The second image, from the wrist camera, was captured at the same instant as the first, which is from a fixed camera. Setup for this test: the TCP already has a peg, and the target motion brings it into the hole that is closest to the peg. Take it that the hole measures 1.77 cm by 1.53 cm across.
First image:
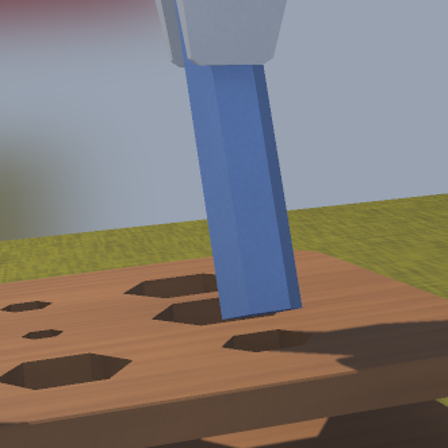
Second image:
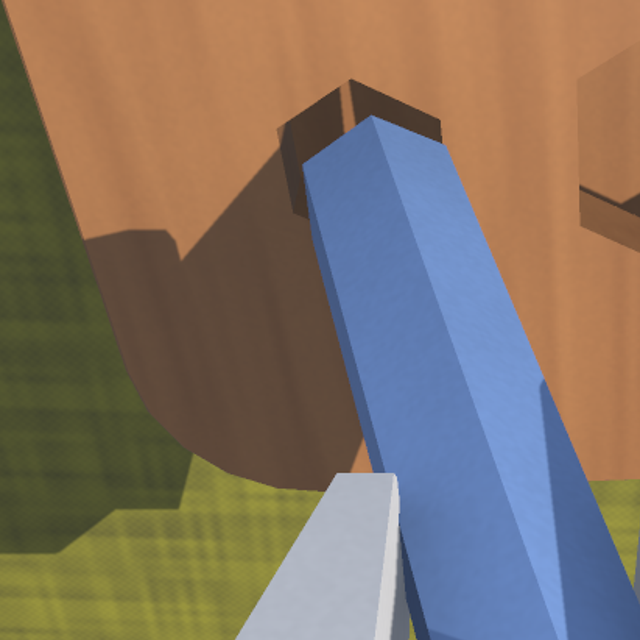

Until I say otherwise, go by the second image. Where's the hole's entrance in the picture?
(364, 167)
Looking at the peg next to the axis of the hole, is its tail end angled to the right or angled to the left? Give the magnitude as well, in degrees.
right, 13 deg
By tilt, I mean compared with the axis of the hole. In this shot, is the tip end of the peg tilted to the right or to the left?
It's tilted to the left.
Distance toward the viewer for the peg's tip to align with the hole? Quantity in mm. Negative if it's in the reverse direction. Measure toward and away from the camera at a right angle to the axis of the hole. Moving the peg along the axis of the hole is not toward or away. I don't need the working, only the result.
-0.5
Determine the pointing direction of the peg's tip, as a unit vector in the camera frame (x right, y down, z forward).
[-0.23, -0.71, 0.67]
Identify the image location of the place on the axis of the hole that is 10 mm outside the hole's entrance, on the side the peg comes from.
(356, 226)
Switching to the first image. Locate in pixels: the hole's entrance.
(267, 340)
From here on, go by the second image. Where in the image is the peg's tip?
(378, 192)
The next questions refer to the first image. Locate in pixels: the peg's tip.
(262, 313)
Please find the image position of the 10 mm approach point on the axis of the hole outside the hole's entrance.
(262, 286)
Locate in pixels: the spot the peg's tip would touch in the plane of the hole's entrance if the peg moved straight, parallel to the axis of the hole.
(264, 338)
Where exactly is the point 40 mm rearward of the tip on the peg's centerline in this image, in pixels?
(230, 103)
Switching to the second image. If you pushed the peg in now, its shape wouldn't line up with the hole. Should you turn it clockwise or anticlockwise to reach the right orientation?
Turn it anticlockwise.
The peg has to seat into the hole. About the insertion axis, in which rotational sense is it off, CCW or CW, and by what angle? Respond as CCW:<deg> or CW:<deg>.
CW:3
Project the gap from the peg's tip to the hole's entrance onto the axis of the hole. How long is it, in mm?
4.7 mm
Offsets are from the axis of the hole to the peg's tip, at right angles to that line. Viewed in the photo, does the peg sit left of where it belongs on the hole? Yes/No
No
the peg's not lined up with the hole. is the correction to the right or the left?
to the left
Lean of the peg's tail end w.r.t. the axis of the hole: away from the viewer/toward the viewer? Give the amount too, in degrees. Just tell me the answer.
toward, 4 deg
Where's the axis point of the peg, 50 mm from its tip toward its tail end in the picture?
(504, 567)
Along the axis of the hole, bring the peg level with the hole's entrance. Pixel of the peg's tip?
(381, 166)
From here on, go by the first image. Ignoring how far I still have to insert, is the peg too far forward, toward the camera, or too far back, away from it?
It's too far back.
